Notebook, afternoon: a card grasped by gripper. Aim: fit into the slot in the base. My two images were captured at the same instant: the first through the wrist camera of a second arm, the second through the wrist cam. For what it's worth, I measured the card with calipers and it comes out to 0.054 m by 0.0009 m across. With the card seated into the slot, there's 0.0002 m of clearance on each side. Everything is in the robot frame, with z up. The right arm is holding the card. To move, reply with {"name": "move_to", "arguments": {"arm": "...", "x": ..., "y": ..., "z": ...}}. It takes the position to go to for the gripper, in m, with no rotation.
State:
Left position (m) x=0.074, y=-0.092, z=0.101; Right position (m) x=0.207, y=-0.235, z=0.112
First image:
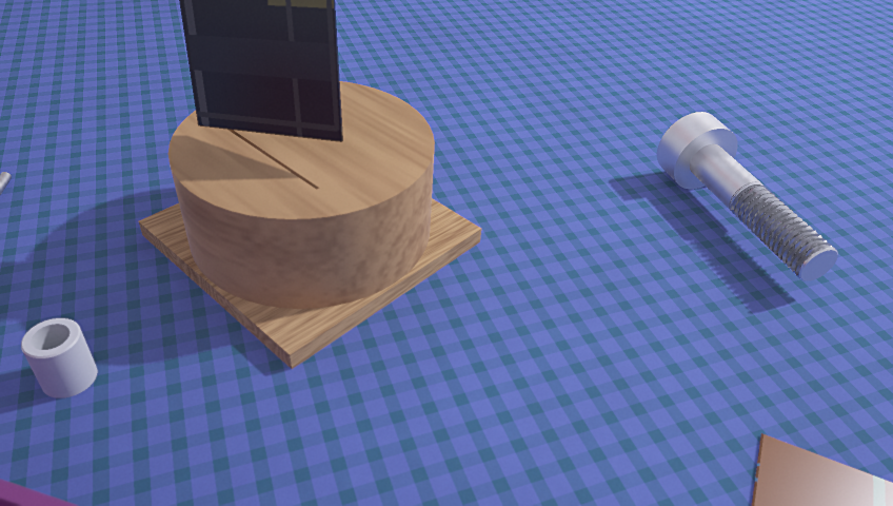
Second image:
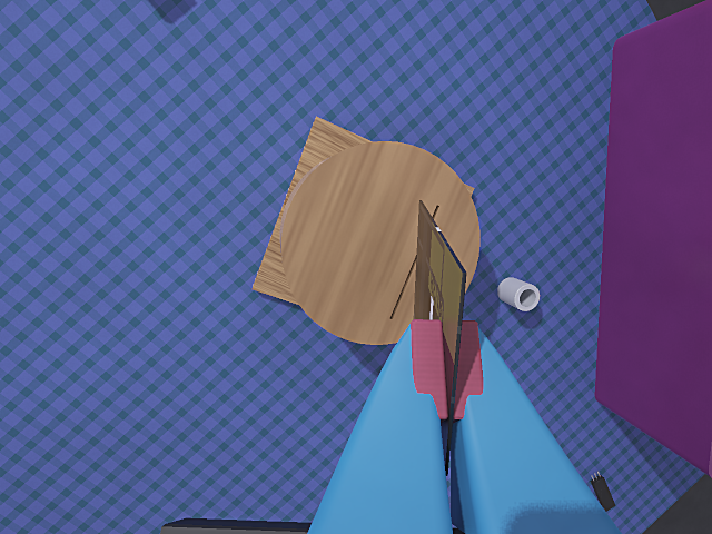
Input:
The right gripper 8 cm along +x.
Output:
{"name": "move_to", "arguments": {"arm": "right", "x": 0.287, "y": -0.235, "z": 0.112}}
